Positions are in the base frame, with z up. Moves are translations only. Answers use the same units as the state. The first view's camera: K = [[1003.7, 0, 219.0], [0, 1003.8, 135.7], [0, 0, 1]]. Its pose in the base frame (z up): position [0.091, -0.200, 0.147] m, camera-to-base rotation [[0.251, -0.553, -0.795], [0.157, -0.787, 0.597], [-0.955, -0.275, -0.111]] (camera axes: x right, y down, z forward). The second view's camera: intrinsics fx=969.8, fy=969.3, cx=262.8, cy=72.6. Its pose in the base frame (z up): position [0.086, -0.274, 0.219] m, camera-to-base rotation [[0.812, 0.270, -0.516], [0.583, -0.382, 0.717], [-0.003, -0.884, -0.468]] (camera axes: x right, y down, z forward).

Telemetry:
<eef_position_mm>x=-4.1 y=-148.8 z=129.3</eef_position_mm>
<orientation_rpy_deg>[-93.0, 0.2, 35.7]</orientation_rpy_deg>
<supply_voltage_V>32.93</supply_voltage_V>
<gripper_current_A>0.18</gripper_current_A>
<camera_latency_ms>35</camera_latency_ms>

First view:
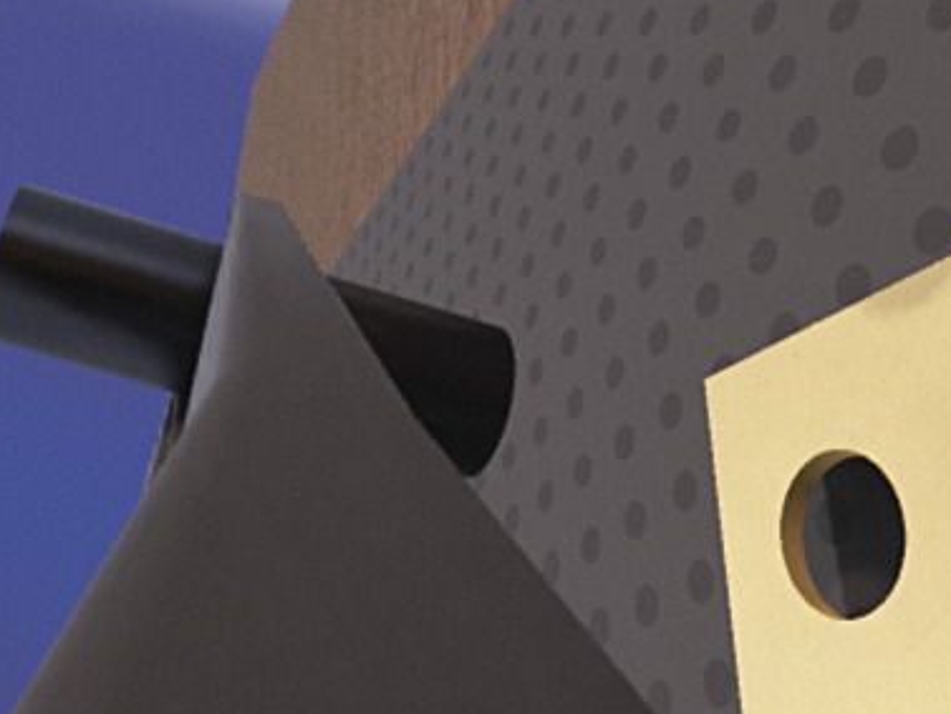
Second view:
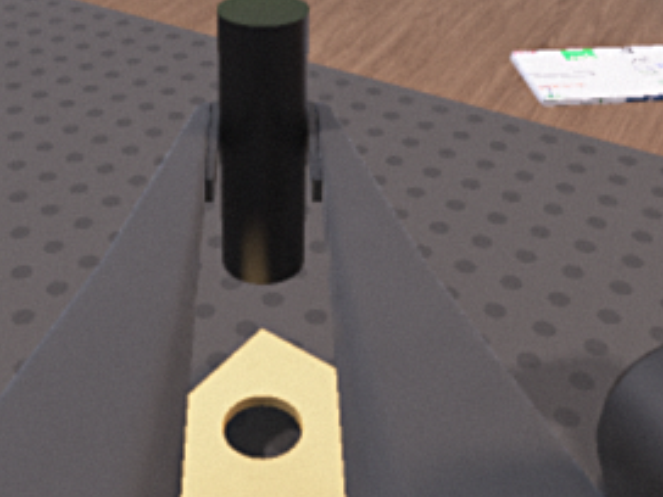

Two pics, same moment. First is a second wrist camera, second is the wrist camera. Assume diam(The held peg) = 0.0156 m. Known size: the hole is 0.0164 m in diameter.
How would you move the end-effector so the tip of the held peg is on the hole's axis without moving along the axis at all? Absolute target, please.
x=-0.4 y=-154.5 z=129.3
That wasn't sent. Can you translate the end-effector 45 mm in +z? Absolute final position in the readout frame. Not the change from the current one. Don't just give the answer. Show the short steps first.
Now at x=-4.1 y=-148.8 z=129.3
Move by x=0.0 y=0.0 z=45.0
x: -4.1 + 0.0 = -4.1
y: -148.8 + 0.0 = -148.8
z: 129.3 + 45.0 = 174.3
Answer: x=-4.1 y=-148.8 z=174.3
